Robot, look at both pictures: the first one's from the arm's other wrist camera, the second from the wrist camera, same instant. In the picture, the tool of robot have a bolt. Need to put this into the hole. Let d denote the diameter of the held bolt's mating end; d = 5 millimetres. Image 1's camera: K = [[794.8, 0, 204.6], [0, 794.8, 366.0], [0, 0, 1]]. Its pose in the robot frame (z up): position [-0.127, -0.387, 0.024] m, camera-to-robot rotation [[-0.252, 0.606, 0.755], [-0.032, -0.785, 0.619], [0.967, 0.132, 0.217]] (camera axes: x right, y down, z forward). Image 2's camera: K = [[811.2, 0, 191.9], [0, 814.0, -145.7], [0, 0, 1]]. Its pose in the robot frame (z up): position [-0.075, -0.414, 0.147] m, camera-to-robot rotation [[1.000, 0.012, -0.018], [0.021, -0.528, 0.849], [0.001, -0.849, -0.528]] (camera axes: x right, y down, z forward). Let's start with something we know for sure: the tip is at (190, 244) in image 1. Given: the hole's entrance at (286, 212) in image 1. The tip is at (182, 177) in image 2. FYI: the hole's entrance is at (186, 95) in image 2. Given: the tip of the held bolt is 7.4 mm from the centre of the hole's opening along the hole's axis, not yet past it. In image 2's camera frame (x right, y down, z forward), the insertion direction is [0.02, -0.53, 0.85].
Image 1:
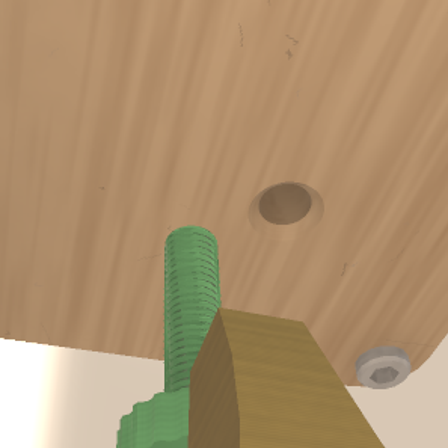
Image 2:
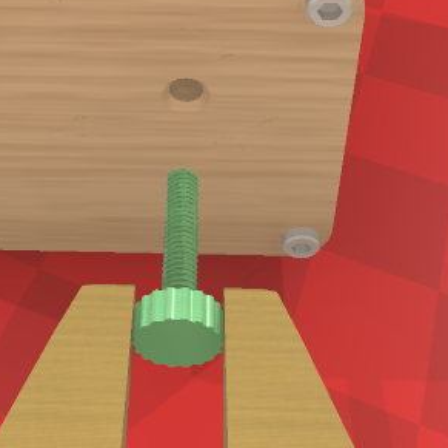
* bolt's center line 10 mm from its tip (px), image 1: (193, 326)
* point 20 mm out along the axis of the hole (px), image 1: (308, 367)
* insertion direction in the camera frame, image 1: [-0.03, -0.78, 0.62]
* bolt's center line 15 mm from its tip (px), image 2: (180, 270)
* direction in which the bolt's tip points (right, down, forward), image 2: [0.02, -0.53, 0.85]
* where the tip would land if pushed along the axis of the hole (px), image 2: (184, 138)
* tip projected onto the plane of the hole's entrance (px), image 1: (189, 191)

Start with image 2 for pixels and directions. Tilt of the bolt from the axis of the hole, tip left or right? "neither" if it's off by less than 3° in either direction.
neither

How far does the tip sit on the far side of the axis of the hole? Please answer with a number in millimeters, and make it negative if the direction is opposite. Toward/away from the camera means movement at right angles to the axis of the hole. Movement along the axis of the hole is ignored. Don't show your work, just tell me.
10.2

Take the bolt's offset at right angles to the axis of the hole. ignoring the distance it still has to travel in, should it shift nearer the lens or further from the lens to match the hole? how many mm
nearer the lens, 10.2 mm
